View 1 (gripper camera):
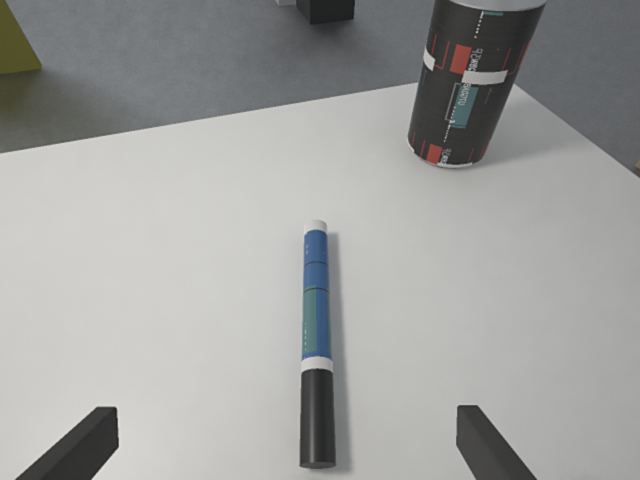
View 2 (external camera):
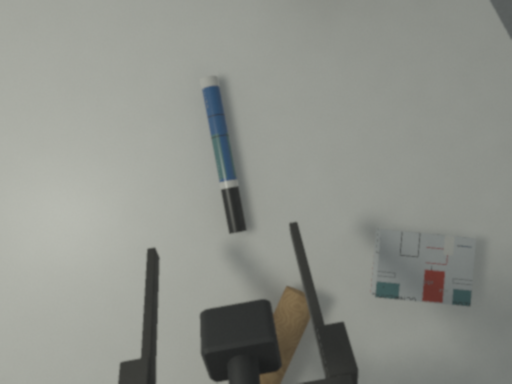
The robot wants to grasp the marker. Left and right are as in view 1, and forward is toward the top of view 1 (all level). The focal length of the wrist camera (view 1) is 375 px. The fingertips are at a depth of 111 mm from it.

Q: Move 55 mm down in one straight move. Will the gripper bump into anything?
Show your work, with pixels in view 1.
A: Path of the gripper's tip: (287, 423) to (297, 460)
Height above the table: 76 mm to 21 mm
Nothing is in the way.
Answer: No

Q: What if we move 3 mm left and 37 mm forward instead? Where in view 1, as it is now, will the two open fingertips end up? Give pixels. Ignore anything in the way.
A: (148, 313) and (422, 311)

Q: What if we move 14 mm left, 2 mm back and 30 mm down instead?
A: (113, 452) and (392, 450)
